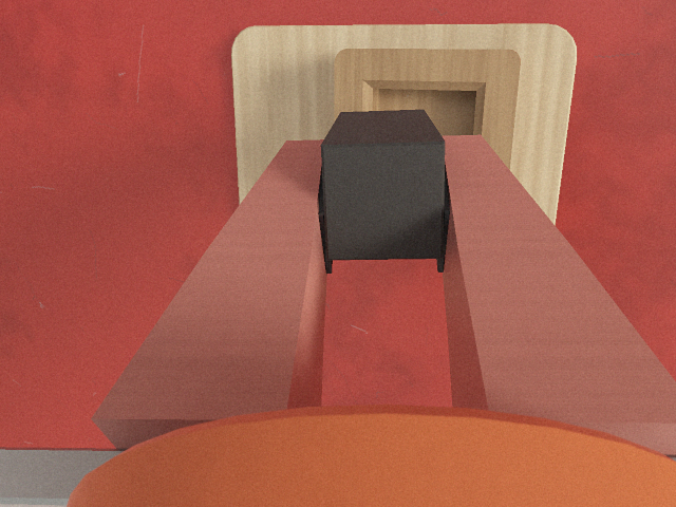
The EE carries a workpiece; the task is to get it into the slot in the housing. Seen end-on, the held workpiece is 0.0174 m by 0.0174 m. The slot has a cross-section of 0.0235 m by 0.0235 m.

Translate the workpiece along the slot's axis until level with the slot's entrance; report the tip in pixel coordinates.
(392, 144)
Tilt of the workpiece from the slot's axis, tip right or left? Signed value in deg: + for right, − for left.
-13
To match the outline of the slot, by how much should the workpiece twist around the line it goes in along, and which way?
Clockwise, 2°.
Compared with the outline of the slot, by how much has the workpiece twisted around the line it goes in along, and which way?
Anticlockwise, 2°.
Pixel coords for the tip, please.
(382, 151)
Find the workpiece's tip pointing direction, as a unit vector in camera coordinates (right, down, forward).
[0.07, -0.33, 0.94]
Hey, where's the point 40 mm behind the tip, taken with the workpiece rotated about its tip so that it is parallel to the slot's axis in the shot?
(326, 193)
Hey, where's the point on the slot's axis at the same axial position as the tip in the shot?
(411, 150)
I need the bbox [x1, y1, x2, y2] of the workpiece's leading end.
[340, 109, 423, 192]
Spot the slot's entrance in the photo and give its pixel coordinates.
(419, 143)
